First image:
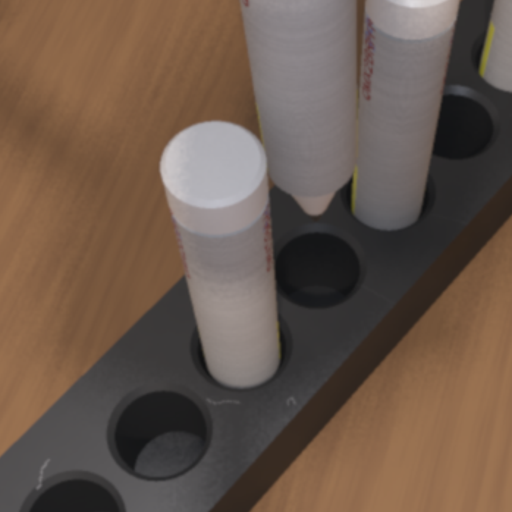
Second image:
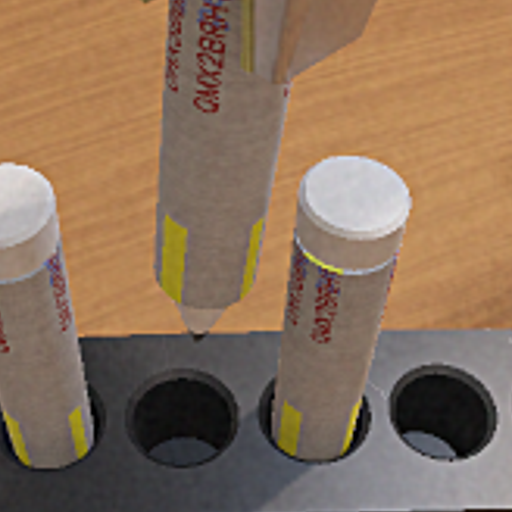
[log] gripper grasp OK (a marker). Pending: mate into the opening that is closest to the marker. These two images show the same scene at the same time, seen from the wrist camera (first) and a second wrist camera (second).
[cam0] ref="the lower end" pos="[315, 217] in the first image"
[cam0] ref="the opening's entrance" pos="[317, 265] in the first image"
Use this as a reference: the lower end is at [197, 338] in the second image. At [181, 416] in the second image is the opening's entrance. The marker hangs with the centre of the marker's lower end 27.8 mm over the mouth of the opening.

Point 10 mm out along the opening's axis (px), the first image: [317, 244]
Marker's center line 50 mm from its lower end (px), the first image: [304, 71]
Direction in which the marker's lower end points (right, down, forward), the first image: [0.07, 0.36, 0.93]
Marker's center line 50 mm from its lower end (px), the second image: [216, 169]
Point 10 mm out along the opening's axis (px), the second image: [181, 393]
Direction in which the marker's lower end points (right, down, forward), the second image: [-0.09, 0.41, 0.91]
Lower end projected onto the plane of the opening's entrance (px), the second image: [197, 407]
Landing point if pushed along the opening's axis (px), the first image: [315, 279]

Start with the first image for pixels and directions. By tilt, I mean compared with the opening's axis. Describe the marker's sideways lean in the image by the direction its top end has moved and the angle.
Left, 3°

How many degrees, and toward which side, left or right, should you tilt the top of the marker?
3 degrees, right

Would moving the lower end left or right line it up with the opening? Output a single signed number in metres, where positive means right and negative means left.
0.0005

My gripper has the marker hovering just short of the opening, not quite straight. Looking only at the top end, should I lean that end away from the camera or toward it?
Away from the camera.

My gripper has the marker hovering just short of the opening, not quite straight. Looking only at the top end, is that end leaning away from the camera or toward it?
Toward the camera.

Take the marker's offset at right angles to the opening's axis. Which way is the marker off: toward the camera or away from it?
Toward the camera, 4.1 mm.

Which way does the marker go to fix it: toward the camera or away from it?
Away from the camera, 4.1 mm.

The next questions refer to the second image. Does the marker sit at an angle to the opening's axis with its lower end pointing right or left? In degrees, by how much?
Left, 4°
